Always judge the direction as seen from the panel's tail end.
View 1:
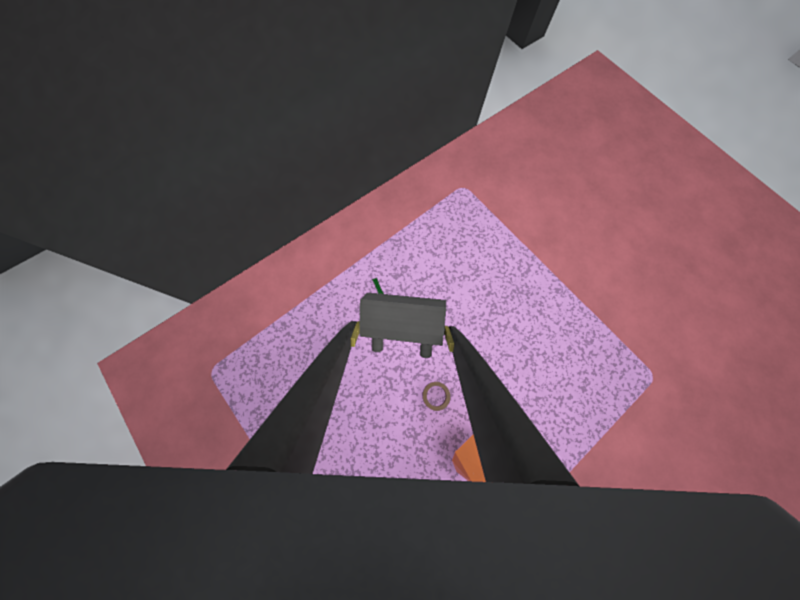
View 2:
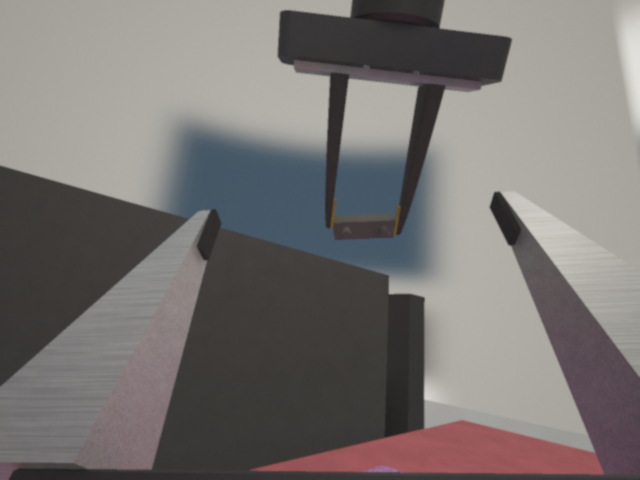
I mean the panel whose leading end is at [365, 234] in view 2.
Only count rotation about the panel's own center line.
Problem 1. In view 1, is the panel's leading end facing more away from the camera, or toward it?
away
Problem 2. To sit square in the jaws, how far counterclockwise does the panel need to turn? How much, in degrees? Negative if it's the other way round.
8
